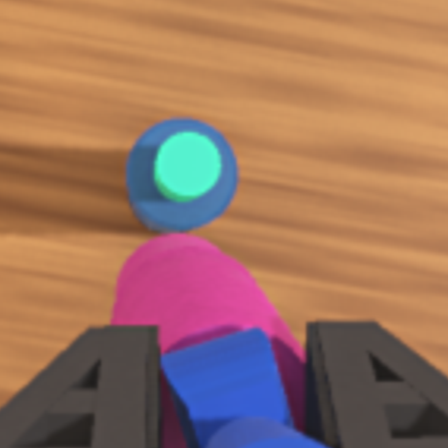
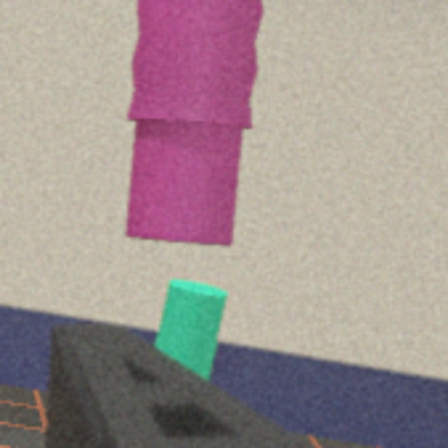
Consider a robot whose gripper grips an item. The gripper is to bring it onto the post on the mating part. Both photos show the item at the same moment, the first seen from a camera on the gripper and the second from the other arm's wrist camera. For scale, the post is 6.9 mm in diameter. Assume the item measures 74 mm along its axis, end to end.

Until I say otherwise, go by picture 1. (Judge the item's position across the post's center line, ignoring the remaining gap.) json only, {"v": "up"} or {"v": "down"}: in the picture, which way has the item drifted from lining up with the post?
{"v": "down"}
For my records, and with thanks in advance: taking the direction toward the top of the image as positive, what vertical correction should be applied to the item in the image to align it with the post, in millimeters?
+14.1 mm
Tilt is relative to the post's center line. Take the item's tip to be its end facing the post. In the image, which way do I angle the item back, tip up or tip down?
Tip down
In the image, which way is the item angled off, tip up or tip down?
Tip up
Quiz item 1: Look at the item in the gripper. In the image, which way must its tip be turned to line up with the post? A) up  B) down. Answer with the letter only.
B
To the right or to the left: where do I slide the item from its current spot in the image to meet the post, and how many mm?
To the right, 1.4 mm
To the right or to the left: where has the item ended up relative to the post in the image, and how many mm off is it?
To the left, 1.4 mm
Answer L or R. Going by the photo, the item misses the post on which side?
L
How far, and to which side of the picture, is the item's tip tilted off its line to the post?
4° to the left
